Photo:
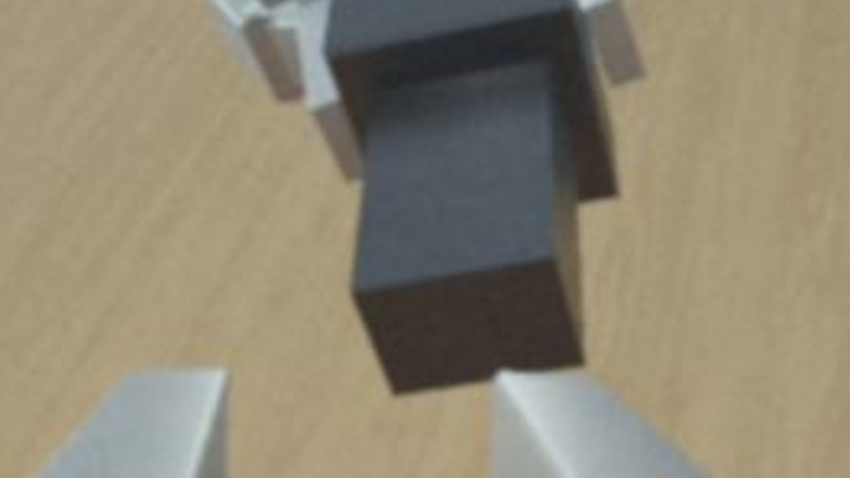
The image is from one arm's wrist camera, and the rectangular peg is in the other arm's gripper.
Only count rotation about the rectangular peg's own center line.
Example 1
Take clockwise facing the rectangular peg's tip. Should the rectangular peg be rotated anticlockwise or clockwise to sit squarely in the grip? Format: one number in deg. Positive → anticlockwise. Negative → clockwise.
4
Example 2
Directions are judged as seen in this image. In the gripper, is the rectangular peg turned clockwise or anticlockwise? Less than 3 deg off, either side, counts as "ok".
clockwise
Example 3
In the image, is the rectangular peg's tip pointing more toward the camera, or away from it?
toward
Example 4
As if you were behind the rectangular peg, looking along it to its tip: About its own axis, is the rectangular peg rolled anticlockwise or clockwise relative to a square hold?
anticlockwise
